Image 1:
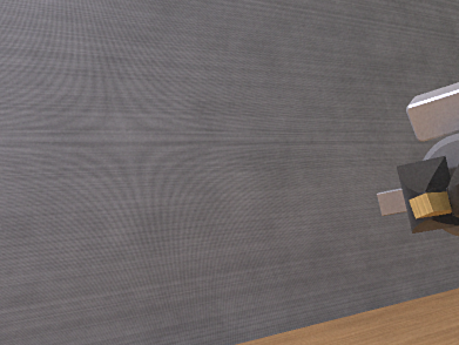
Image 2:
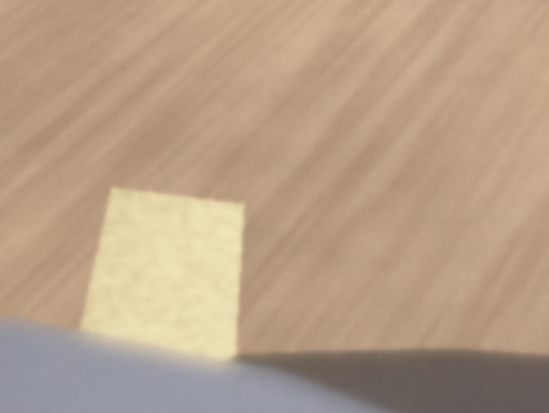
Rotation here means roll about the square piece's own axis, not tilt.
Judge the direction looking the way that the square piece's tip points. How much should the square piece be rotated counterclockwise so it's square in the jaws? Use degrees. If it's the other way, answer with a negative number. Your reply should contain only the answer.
11
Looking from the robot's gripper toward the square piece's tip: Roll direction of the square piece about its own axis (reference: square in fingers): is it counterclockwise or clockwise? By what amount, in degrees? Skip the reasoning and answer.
Clockwise, 11 degrees
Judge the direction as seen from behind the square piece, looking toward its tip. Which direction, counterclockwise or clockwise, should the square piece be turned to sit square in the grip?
Counterclockwise
